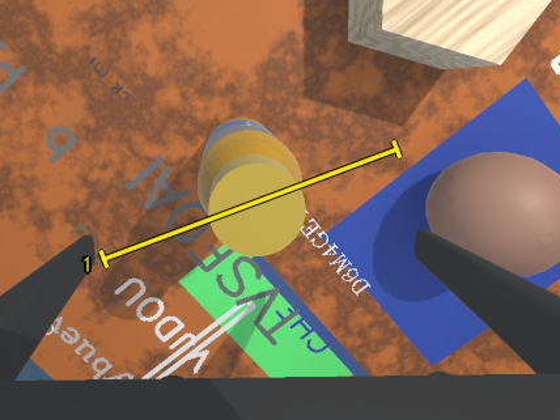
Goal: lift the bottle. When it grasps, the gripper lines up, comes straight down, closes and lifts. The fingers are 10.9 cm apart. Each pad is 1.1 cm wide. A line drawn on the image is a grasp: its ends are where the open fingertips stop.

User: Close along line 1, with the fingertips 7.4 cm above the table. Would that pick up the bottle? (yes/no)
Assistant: yes
